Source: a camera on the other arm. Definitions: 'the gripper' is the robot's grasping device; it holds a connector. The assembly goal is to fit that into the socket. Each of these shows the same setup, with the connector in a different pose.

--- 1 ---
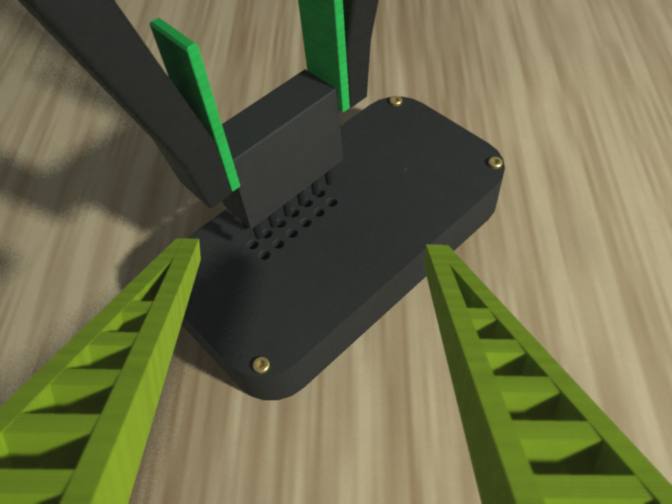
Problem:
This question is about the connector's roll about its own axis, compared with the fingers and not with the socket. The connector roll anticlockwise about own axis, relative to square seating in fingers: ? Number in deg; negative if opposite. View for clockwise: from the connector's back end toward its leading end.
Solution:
0.0
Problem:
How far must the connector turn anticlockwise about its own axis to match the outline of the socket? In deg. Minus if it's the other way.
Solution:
0.0
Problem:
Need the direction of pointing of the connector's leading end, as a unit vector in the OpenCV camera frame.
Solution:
[0.07, 0.57, 0.82]

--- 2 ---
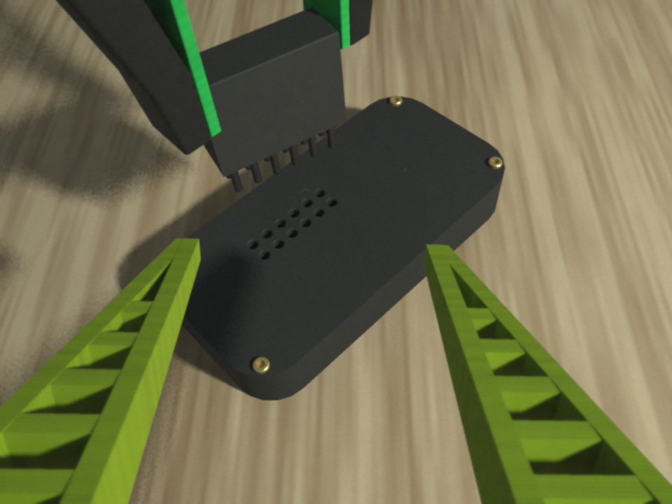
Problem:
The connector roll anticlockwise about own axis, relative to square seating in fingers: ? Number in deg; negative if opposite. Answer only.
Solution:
-13.8
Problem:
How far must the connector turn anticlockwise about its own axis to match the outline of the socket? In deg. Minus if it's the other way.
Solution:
13.8
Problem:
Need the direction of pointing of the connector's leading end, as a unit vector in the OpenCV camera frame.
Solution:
[0.08, 0.57, 0.81]

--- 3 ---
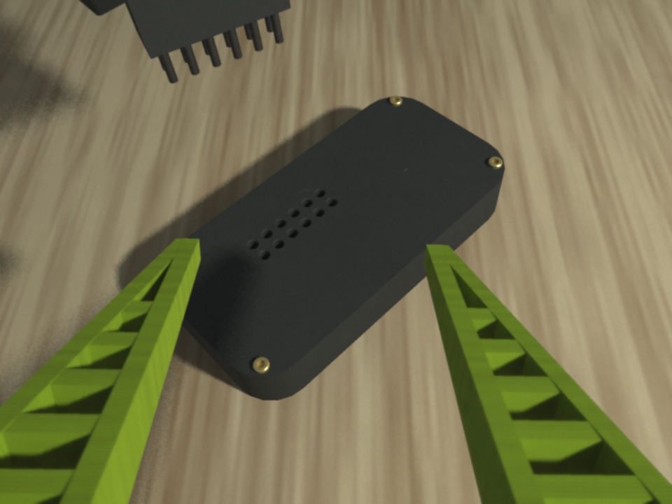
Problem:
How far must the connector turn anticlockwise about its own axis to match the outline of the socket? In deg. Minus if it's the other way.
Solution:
17.5
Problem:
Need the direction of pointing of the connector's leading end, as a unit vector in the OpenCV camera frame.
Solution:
[0.10, 0.58, 0.81]

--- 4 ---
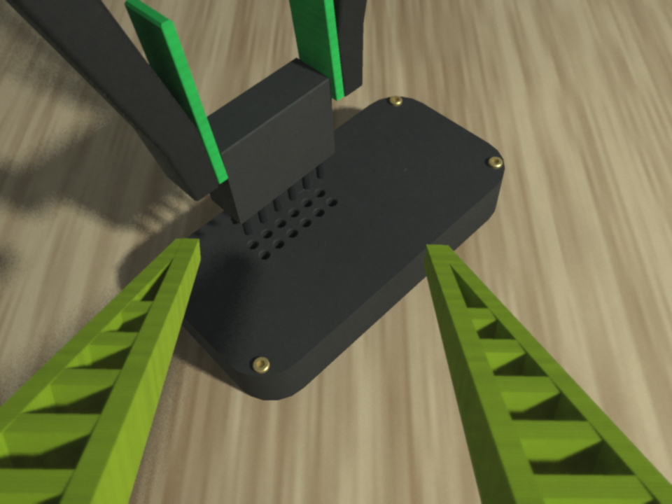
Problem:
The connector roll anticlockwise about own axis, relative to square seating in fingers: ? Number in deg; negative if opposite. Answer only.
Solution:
1.5
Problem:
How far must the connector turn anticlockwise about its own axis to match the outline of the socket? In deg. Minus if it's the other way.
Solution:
-1.5
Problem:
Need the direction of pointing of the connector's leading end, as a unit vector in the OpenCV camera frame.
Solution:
[0.04, 0.56, 0.82]

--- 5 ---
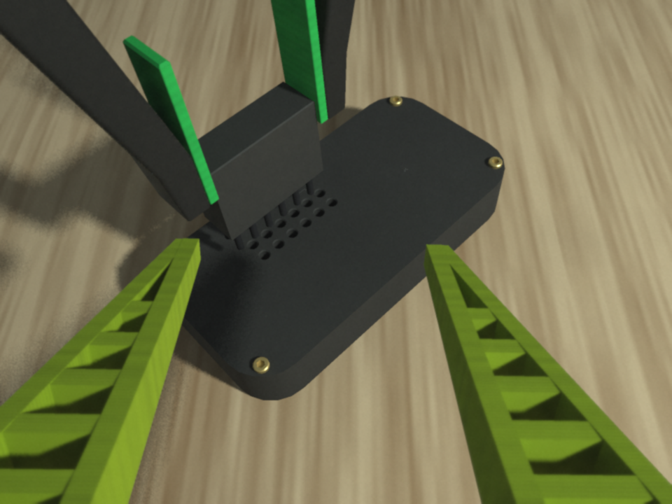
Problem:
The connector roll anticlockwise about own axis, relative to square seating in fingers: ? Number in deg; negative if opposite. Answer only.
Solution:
0.0
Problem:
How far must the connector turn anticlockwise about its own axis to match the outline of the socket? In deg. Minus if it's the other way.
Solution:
-0.8
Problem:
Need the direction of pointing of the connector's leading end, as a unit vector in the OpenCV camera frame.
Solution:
[0.07, 0.57, 0.82]

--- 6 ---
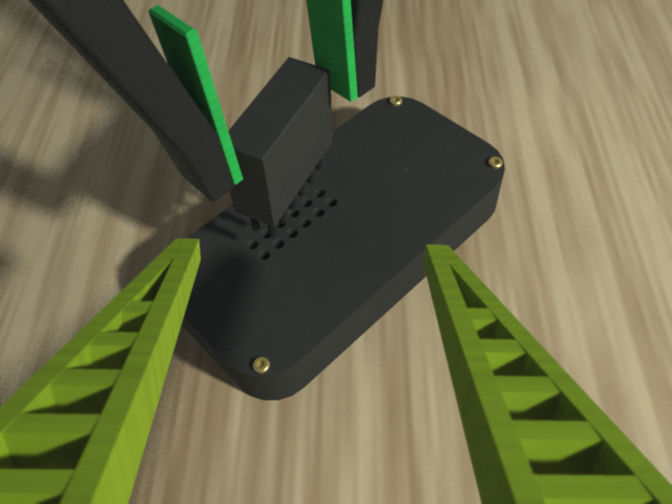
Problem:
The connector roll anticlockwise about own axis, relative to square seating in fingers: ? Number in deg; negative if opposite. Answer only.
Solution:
20.0
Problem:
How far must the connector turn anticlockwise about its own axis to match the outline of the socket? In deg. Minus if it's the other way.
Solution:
-20.0
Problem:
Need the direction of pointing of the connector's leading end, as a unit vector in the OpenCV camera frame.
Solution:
[0.02, 0.56, 0.83]
